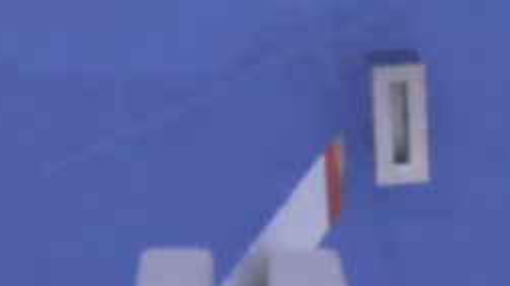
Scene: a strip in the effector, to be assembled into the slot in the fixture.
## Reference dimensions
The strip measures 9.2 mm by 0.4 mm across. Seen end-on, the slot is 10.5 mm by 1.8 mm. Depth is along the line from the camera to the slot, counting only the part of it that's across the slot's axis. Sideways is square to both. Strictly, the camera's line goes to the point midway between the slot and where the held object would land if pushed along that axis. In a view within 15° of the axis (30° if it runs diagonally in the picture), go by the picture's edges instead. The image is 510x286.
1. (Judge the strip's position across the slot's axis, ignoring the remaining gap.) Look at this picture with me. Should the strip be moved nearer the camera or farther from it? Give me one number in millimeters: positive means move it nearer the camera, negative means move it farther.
+2.2 mm
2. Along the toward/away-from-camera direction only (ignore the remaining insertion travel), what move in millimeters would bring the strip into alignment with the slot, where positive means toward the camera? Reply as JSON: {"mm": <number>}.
{"mm": 2.2}
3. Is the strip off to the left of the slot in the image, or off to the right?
It's off to the left.
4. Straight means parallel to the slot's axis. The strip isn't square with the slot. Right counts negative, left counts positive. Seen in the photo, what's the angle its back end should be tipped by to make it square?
-16°
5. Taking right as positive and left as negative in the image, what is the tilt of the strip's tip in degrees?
16°
